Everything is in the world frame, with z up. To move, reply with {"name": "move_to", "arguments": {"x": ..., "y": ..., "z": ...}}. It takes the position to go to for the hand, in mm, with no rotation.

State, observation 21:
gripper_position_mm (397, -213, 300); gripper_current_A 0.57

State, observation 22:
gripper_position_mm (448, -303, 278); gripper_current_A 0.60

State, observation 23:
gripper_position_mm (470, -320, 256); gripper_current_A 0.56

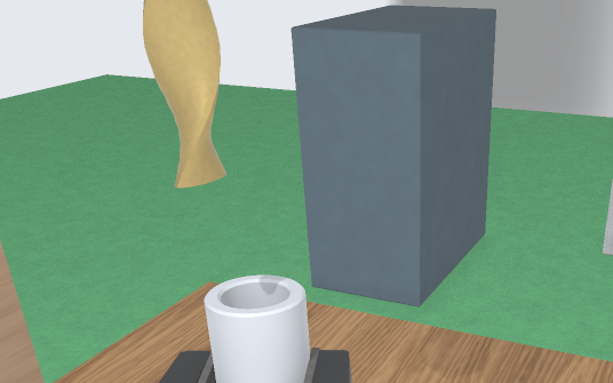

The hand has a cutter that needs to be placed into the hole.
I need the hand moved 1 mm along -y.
{"name": "move_to", "arguments": {"x": 470, "y": -321, "z": 256}}
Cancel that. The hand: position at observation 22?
(448, -303, 278)
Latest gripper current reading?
0.56 A
